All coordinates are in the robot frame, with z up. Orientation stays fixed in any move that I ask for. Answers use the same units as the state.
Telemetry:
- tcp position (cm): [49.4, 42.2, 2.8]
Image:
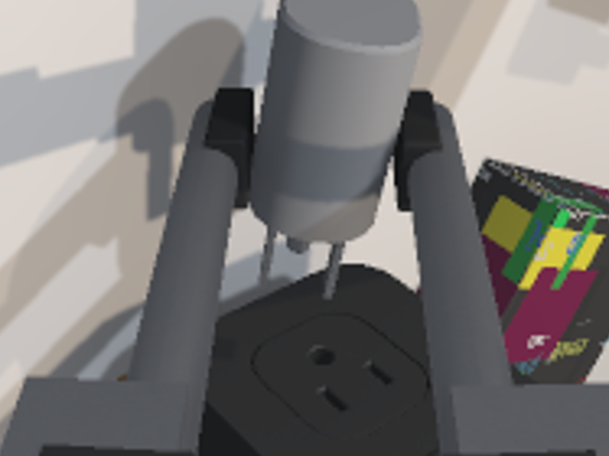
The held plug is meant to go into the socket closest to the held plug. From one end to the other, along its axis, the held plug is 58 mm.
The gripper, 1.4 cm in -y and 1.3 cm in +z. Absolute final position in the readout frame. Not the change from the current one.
[49.4, 40.8, 4.1]
